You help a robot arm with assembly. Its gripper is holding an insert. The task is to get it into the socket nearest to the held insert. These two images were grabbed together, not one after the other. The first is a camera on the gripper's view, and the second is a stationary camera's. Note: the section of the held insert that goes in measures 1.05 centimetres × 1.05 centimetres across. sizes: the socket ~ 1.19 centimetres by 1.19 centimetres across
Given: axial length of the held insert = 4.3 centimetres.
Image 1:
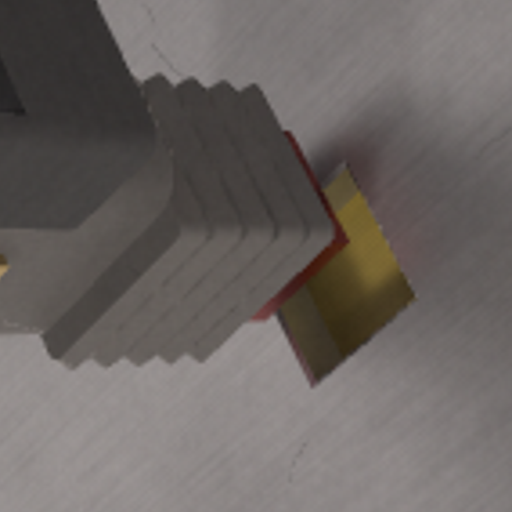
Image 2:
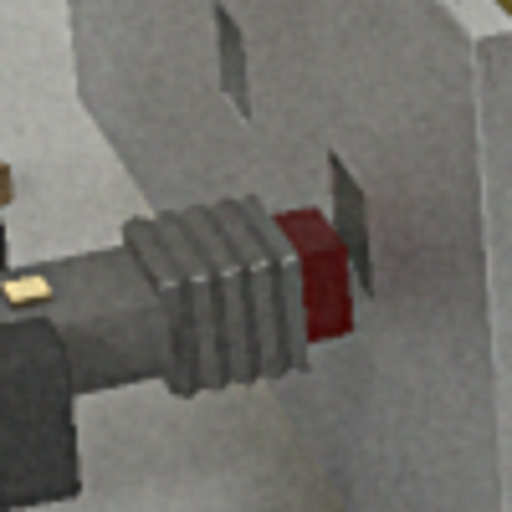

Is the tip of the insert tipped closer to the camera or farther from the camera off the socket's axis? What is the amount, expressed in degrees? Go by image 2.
0 deg
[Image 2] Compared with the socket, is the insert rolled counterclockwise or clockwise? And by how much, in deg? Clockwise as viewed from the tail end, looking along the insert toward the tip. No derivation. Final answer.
Counterclockwise, 1 deg
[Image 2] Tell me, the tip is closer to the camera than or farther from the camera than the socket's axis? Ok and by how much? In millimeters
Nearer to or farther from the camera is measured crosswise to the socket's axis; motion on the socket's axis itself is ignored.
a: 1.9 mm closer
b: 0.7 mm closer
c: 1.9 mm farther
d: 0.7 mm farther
c
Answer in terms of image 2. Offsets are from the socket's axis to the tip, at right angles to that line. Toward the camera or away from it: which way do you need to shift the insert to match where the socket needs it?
Toward
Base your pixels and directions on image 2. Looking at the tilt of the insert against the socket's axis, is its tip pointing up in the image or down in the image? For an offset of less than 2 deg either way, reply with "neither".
neither
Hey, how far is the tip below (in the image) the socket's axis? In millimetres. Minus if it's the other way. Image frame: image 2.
4.4
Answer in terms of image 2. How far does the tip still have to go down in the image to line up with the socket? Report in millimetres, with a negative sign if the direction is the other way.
-4.4
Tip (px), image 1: [282, 226]
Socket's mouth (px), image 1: [328, 275]
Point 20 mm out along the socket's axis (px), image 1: [138, 277]
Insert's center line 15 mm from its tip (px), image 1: [140, 223]
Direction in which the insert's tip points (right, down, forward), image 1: [0.62, -0.02, 0.78]
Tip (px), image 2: [336, 269]
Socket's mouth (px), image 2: [350, 222]
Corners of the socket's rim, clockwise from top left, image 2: [328, 149], [363, 194], [371, 297], [337, 249]
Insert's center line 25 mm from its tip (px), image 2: [105, 318]
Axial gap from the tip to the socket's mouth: 2.0 mm
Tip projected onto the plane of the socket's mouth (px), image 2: [354, 265]
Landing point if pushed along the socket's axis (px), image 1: [299, 226]
